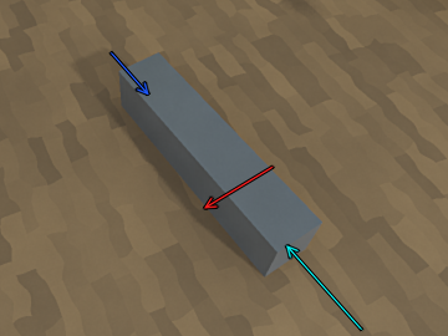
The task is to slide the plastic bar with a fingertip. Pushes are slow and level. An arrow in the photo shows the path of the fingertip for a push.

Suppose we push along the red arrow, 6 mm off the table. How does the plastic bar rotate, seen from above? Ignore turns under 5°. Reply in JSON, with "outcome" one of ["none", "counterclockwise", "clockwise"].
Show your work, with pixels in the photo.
The push goes from [272, 167] to [205, 207].
In the photo, it goes mostly left.
The center of mass is at [207, 155]. Projected to the push's height, it's at [205, 165].
The push's line passes below the center of mass.
Pushing left, below the center of mass, turns it clockwise.
Answer: {"outcome": "clockwise"}
